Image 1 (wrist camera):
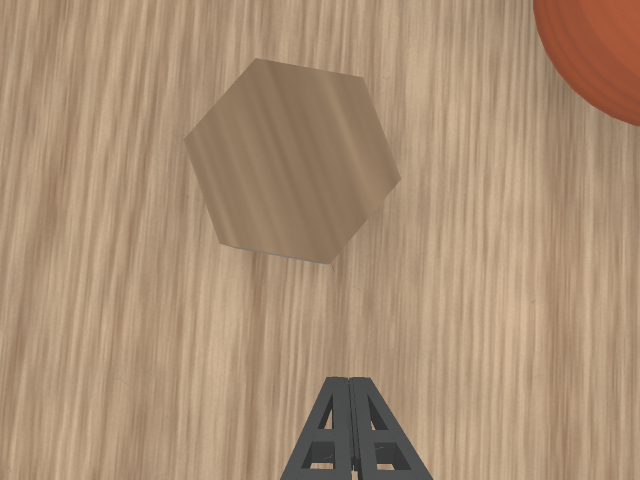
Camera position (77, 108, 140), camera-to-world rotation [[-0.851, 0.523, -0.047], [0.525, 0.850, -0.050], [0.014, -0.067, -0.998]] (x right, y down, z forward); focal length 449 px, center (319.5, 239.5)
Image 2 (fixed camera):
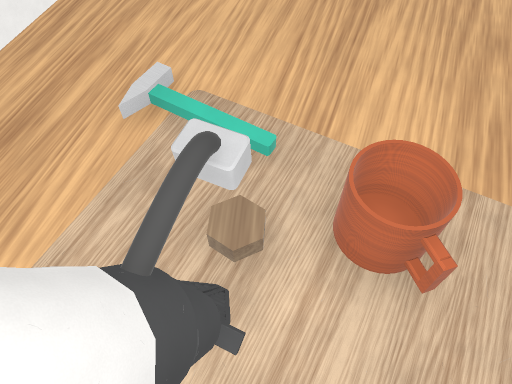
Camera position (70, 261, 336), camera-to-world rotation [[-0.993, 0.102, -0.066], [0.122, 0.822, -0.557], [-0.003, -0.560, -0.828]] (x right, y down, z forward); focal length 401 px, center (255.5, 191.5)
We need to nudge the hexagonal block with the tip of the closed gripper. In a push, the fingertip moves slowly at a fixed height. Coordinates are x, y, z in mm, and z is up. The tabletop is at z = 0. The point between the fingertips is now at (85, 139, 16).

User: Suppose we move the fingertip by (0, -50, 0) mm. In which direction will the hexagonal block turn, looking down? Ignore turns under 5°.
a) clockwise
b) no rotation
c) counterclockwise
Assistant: a

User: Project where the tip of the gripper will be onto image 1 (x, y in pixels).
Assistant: (251, 227)

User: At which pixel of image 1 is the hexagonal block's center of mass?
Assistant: (294, 169)
